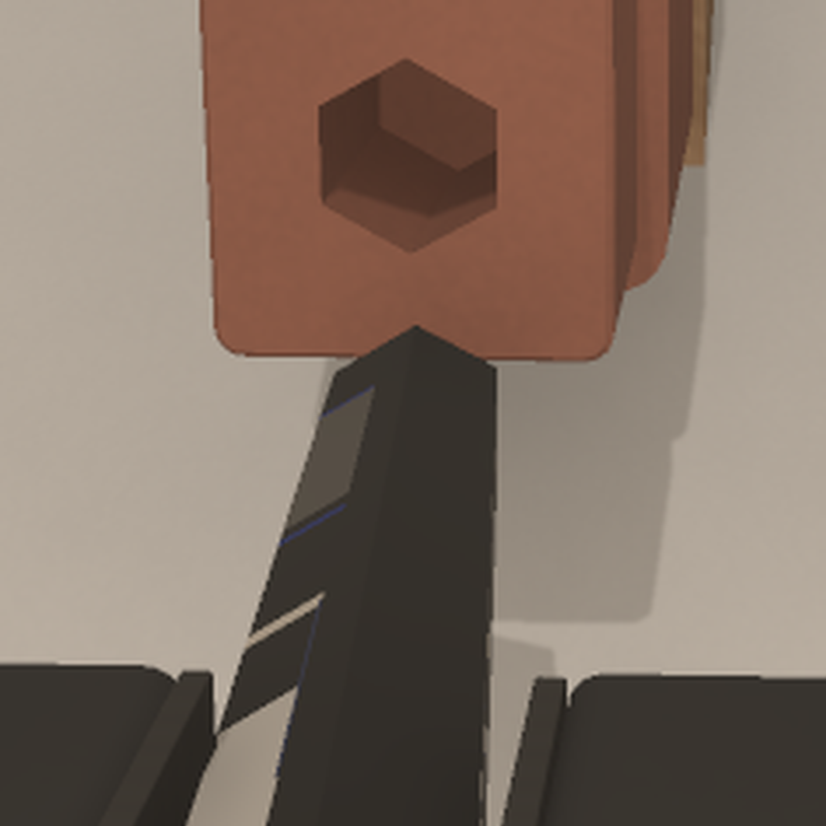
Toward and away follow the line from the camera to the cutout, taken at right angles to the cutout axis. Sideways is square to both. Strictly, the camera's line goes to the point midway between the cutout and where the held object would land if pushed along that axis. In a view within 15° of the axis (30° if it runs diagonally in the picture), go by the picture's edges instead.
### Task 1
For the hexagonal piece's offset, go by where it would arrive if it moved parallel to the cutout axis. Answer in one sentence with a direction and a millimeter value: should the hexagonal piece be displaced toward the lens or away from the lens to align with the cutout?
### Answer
It should be displaced 11.9 mm toward the lens.
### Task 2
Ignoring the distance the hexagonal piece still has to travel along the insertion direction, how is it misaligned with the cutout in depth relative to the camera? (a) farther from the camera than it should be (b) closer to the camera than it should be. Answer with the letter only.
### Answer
a
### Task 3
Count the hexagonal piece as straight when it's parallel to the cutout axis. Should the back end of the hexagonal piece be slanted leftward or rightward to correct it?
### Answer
It should be slanted leftward.
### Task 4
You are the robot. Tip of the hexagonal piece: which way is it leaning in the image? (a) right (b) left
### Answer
b
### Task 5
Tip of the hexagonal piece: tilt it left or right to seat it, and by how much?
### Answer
Right by 4°
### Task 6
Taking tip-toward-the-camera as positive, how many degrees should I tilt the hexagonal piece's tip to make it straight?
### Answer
10 degrees
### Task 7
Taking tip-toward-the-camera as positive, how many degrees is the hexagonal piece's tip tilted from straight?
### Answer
-10 degrees
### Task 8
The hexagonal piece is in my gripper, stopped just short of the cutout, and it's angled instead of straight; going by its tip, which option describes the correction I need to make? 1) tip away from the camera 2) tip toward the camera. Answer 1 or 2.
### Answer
2
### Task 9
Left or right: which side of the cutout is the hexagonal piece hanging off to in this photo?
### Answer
right
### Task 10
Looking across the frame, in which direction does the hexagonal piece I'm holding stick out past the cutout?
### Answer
To the right.
